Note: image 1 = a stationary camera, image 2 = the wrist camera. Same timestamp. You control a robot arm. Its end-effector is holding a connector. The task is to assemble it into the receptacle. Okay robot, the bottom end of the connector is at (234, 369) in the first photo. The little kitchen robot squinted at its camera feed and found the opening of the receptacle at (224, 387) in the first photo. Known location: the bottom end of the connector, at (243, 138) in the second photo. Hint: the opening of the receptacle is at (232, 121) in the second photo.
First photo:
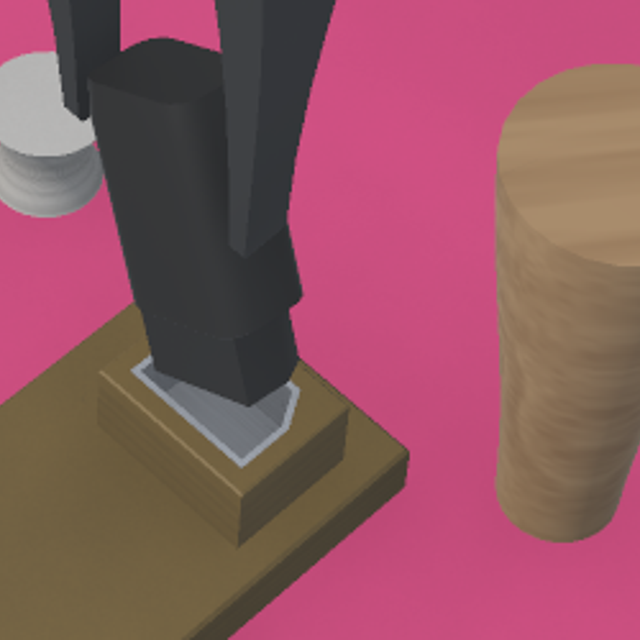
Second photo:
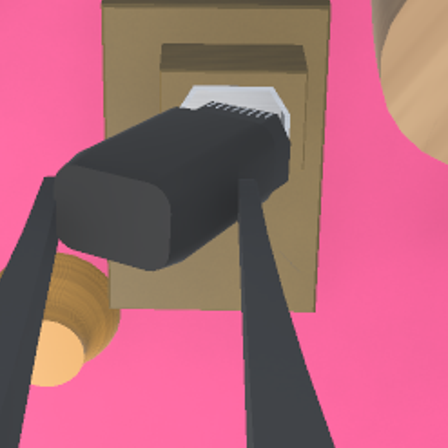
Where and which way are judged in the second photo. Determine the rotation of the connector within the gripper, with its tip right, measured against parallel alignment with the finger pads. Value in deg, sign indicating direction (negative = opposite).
28
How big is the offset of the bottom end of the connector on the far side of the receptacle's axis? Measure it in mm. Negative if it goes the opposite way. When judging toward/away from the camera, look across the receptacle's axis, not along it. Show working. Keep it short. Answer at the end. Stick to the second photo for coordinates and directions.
The second photo: tip at (243, 138), receptacle at (232, 121)
The first photo: tip at (234, 369), receptacle at (224, 387)
Let g be the gap along the axis, d the offset away from the second photo's camera, and s the offset to the right in the second photo
s ≈ 2.0 mm
In the second photo it looks 3.6 mm out along the axis: 0.44 g + 0.9 d - 0.01 s = 3.6
In the first photo it looks 2.9 mm out along the axis: 0.55 g - 0.66 d - 0.51 s = 2.9
Solving: g = 7.5 mm, d = 0.3 mm
Final answer: 0.3
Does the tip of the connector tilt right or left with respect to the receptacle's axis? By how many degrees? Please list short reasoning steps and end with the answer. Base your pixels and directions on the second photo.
Tip at (243, 138)
50 mm back along its center line: (113, 215)
If it were straight, that would be at (252, 274)
The difference has a component of 136.2 px left
At about 5.99 px/mm, that's 136.2 / 5.99 = 22.7 mm
Its tail end leans asin(22.7 / 50) = 27° that way, so its tip points right
Final answer: Right, 27°
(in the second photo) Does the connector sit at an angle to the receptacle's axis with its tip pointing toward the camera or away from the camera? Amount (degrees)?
Away, 11°
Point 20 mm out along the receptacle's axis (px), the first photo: (229, 313)
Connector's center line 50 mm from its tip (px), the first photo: (168, 76)
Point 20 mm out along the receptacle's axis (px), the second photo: (234, 165)
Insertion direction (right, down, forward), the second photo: [0.04, -0.35, 0.93]
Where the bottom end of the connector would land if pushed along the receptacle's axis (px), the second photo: (242, 122)
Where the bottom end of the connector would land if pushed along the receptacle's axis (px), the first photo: (232, 396)
